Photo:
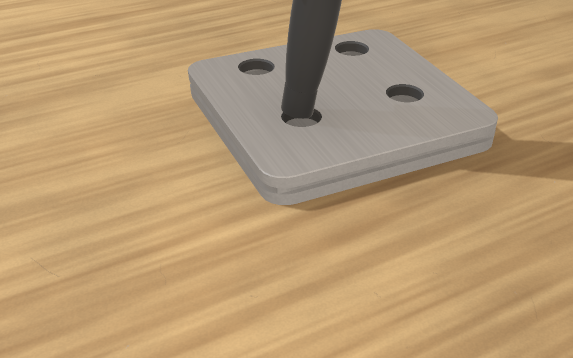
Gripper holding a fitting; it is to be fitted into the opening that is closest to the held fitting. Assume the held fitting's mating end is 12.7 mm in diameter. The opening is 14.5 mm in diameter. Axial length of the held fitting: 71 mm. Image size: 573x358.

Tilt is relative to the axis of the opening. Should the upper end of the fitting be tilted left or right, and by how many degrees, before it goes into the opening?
Left, 11 degrees

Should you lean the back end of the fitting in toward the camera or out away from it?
toward

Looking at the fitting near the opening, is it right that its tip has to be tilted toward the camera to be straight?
No

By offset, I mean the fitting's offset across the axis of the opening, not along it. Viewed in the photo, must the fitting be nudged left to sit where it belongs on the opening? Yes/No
No

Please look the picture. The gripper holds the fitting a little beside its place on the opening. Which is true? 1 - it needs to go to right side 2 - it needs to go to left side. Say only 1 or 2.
1

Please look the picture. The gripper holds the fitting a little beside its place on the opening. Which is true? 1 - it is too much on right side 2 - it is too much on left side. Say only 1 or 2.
2
